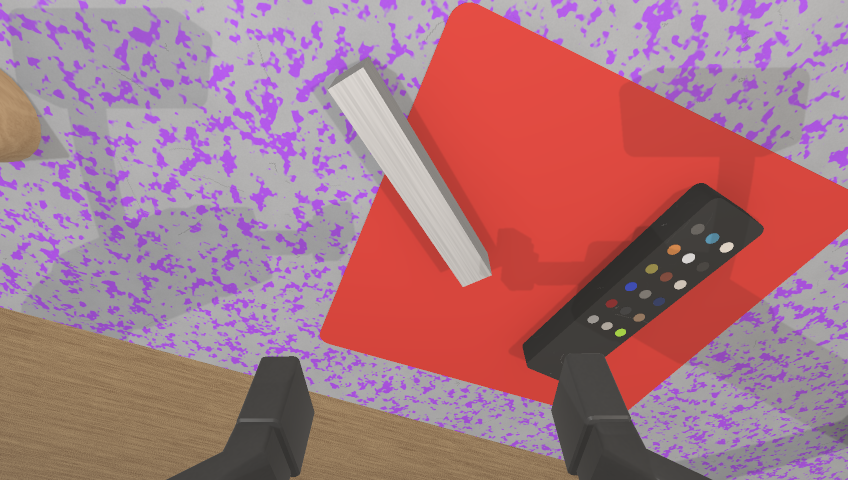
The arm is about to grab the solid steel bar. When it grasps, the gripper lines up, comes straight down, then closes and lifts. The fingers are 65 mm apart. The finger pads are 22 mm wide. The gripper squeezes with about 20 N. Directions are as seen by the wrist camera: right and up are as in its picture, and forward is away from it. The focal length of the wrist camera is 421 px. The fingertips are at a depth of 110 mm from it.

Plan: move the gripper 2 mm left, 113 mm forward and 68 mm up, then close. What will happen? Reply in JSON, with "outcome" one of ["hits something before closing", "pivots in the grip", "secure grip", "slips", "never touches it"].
{"outcome": "secure grip"}

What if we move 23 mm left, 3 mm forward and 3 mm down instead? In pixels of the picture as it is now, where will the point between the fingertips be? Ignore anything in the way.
(345, 392)

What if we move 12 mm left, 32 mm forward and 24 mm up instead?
(394, 280)

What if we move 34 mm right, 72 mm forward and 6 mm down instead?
(507, 341)
